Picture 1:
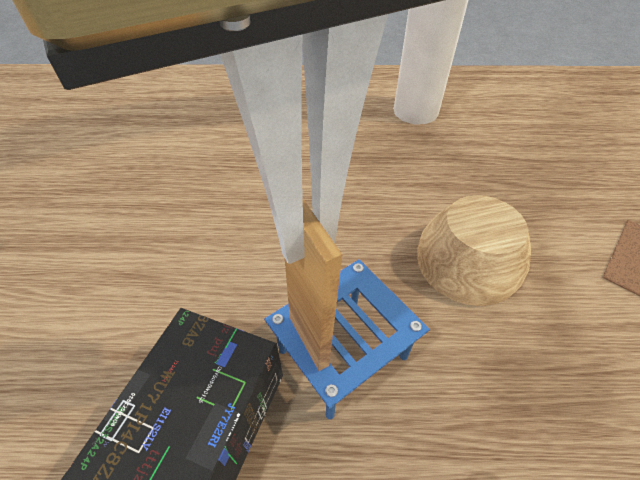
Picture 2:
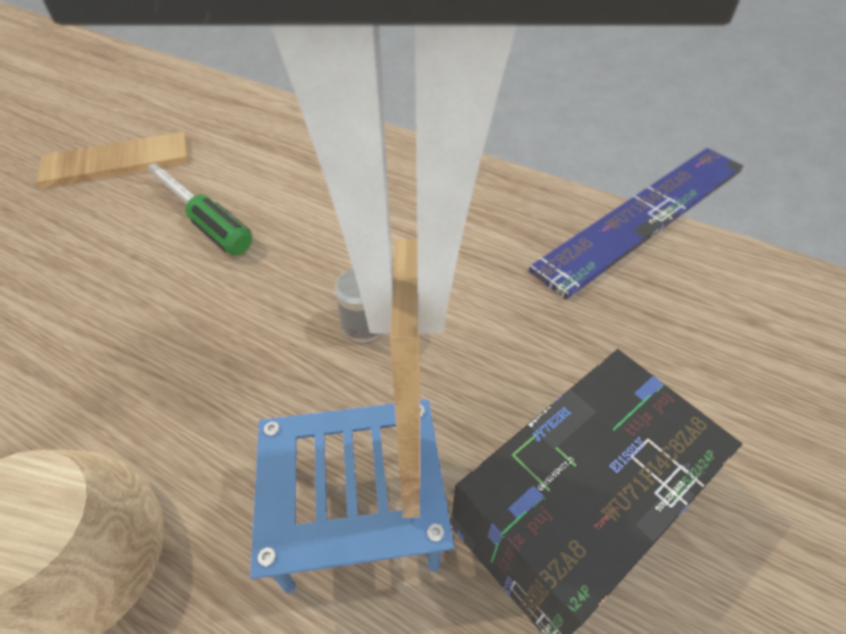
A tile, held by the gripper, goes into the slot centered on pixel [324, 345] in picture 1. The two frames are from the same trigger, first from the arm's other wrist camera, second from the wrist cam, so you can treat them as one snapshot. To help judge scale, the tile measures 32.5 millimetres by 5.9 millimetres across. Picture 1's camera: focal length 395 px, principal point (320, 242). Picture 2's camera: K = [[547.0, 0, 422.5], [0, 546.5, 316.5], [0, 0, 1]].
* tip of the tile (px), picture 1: (308, 341)
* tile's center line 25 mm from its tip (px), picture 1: (308, 319)
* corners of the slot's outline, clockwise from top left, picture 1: (300, 325), (311, 317), (350, 366), (339, 374)
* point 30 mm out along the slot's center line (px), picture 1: (325, 317)
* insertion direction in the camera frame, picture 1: [0.00, 0.63, 0.78]
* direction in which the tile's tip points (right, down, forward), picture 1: [-0.02, 0.60, 0.80]
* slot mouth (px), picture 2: (393, 465)
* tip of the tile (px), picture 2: (412, 473)
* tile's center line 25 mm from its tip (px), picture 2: (410, 439)
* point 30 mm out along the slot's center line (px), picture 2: (390, 427)
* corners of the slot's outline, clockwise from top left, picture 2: (379, 425), (398, 423), (409, 508), (388, 511)
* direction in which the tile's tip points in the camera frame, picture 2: [0.00, 0.67, 0.74]
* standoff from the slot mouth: 3.0 mm
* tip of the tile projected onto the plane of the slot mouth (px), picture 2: (412, 477)
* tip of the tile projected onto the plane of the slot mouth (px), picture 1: (308, 343)
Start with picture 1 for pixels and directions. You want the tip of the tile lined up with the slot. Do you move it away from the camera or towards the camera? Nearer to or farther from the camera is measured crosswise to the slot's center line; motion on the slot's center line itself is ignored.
towards
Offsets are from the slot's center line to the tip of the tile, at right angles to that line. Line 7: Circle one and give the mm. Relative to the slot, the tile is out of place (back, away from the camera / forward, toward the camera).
Back, away from the camera, 0.9 mm
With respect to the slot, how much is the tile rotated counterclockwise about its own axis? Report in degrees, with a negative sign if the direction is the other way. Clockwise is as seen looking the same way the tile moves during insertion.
-8
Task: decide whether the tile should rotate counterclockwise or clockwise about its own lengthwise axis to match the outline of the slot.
counterclockwise
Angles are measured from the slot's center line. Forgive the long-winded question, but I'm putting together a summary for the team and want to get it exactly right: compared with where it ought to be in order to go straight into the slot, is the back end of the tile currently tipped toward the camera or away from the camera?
Toward
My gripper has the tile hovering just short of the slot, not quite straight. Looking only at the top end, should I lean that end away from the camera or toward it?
Away from the camera.
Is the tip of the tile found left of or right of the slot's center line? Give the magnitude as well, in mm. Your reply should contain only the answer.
8.3 mm left
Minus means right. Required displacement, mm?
-8.3 mm
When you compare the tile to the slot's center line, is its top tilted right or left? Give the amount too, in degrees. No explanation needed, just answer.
1° right
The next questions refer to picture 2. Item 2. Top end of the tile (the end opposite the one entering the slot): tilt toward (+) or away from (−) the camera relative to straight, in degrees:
-3°
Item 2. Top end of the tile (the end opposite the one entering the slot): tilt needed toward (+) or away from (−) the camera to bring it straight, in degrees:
3°
